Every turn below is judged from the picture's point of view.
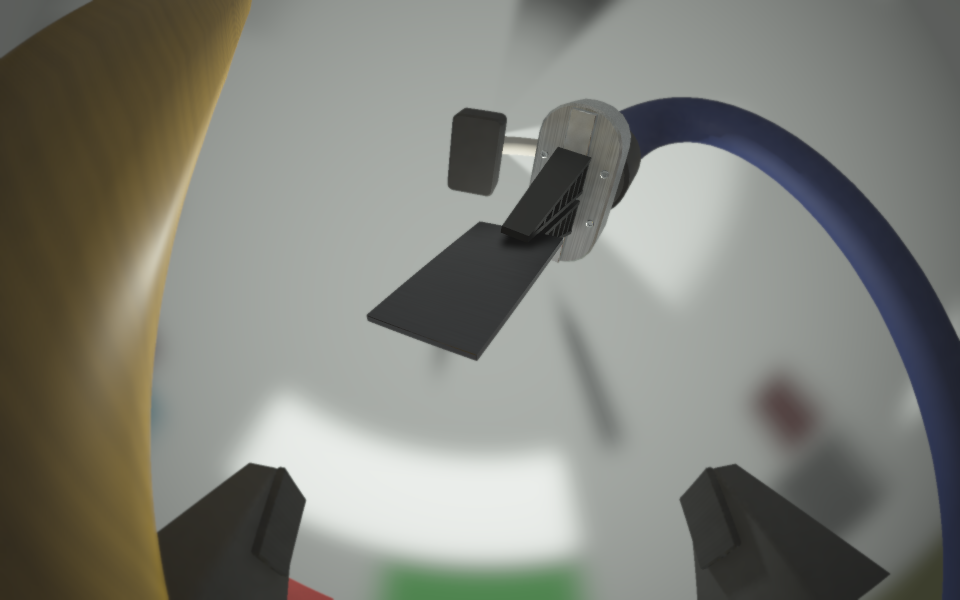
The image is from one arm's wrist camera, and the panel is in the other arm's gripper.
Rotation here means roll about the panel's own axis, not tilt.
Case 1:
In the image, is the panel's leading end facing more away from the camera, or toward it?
Toward
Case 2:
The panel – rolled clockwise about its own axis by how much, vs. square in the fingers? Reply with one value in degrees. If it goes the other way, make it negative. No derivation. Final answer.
-9
